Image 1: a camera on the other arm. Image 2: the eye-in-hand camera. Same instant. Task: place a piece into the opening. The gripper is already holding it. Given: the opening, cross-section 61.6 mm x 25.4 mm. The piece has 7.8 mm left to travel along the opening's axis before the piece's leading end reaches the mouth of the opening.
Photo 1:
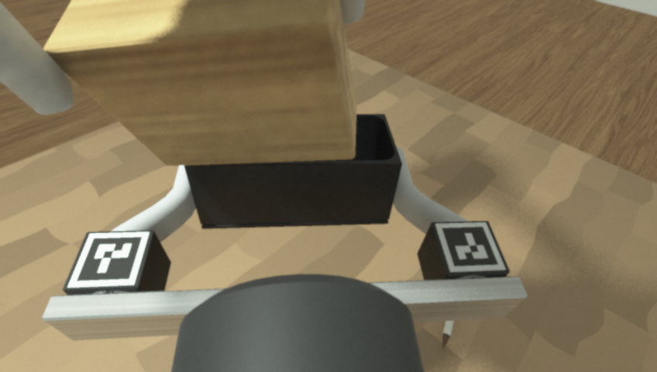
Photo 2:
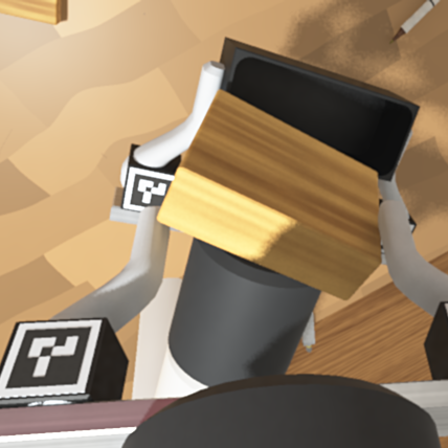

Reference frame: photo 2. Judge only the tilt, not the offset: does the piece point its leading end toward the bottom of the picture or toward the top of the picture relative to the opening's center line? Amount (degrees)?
Up, 12°

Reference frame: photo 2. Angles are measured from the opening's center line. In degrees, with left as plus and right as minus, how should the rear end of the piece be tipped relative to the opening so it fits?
-19°

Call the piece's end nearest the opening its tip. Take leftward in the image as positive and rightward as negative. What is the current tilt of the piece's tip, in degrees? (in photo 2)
-19°

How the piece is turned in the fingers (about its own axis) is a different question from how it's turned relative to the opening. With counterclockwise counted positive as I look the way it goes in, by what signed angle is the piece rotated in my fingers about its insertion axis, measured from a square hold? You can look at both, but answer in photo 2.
-27°

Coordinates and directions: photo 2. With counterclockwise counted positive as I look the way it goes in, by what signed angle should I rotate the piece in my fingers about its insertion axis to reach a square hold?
27°

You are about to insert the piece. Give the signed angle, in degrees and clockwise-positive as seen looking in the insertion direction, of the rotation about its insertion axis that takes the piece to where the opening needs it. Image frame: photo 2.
-9°

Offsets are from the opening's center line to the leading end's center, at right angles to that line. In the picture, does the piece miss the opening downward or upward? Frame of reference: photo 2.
It misses downward in the picture.

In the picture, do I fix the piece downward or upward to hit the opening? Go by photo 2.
Fix it upward in the picture.

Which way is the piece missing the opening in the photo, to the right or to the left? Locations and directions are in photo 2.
It's missing it to the left.

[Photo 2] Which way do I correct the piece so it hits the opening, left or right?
right
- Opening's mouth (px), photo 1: (295, 136)
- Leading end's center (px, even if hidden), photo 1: (260, 136)
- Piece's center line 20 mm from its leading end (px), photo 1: (232, 86)
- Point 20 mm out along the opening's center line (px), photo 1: (294, 78)
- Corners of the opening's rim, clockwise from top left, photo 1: (204, 115), (382, 115), (397, 160), (188, 162)
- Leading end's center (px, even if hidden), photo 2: (289, 154)
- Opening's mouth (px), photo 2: (322, 122)
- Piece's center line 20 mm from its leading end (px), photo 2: (282, 191)
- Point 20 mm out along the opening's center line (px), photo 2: (341, 139)
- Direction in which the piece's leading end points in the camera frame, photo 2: [0.04, -0.67, 0.74]
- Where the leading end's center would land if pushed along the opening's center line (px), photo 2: (284, 147)
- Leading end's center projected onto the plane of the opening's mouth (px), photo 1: (262, 158)

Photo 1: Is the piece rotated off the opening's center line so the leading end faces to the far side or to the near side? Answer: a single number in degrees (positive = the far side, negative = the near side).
18

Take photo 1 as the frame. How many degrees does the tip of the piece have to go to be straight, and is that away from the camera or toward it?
18°, toward the camera
